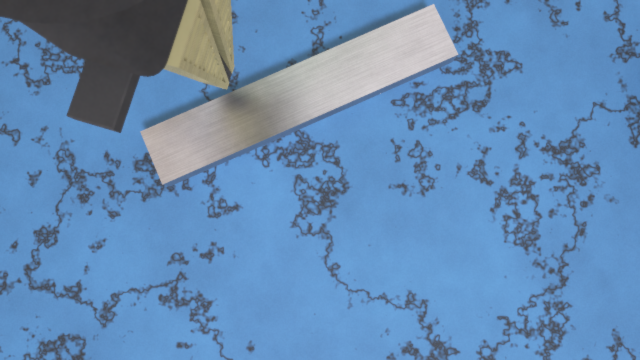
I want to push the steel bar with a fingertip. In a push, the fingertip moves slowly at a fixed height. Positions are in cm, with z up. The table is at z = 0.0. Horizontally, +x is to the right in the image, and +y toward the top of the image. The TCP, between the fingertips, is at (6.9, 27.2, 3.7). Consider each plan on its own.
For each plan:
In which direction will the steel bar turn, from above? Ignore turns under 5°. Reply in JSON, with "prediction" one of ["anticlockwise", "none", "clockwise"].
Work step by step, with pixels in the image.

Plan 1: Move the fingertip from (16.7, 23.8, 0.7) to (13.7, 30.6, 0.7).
Center of mass: (300, 95)
Path: (399, 148) to (346, 34)
Looking along the push, its line passes 3.9 cm right of the center of mass.
Pushing on the right turns it counterclockwise.
Answer: {"prediction": "anticlockwise"}

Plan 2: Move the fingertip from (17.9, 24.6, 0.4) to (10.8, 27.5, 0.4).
Center of mass: (300, 95)
Path: (420, 136) to (296, 87)
Looking along the push, its line passes 0.4 cm right of the center of mass.
The fingertip meets that side 44° from head-on, so it slides along it, and the force ends up right of the center of mass.
That turns it counterclockwise.
Answer: {"prediction": "anticlockwise"}

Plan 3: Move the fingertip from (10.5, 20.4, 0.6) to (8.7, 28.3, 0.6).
Center of mass: (300, 95)
Path: (291, 209) to (259, 74)
Looking along the push, its line passes 2.0 cm left of the center of mass.
Pushing on the left turns it clockwise.
Answer: {"prediction": "clockwise"}

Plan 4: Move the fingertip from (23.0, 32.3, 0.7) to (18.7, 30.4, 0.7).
Center of mass: (300, 95)
Path: (505, 6) to (432, 38)
The line of the push goes through the center of mass.
That leaves almost no lever to turn it.
Answer: {"prediction": "none"}

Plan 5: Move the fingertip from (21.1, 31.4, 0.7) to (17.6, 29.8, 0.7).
Center of mass: (300, 95)
Path: (473, 20) to (413, 46)
The line of the push goes through the center of mass.
That leaves almost no lever to turn it.
Answer: {"prediction": "none"}

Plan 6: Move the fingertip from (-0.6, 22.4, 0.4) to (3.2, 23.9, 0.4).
Center of mass: (300, 95)
Path: (98, 174) to (164, 149)
The line of the push goes through the center of mass.
That leaves almost no lever to turn it.
Answer: {"prediction": "none"}

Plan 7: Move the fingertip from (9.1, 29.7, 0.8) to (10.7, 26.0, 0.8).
Center of mass: (300, 95)
Path: (266, 47) to (294, 110)
Looking along the push, its line passes 0.7 cm right of the center of mass.
Pushing on the right turns it counterclockwise.
Answer: {"prediction": "anticlockwise"}

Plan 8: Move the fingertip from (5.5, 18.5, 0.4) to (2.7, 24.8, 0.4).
Center of mass: (300, 95)
Path: (202, 243) to (156, 133)
Looking along the push, its line passes 8.5 cm left of the center of mass.
Pushing on the left turns it clockwise.
Answer: {"prediction": "clockwise"}
